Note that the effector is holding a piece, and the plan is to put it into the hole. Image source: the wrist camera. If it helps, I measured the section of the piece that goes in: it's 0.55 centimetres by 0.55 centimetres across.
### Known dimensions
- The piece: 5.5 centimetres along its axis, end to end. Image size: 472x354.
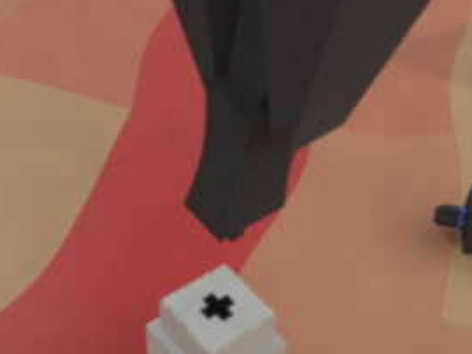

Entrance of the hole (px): (217, 306)
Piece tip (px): (226, 233)
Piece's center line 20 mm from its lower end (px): (249, 149)
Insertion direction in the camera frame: [-0.01, 0.65, 0.76]
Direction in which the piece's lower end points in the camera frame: [-0.12, 0.59, 0.80]
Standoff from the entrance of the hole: 11.3 mm
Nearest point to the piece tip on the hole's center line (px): (220, 265)
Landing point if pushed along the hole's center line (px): (223, 276)

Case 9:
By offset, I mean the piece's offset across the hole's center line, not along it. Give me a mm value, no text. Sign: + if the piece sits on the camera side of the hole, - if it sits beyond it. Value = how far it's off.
-7.2

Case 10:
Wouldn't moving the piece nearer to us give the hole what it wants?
Yes

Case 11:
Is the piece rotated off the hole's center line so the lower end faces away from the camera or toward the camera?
Away

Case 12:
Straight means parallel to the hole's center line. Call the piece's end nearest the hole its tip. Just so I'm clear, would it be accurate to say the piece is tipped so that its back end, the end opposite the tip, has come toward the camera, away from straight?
Yes

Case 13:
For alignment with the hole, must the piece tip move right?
No

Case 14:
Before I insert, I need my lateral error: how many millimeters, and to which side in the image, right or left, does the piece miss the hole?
0.7 mm, right

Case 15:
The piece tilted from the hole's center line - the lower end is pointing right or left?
Left

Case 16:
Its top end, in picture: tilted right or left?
right
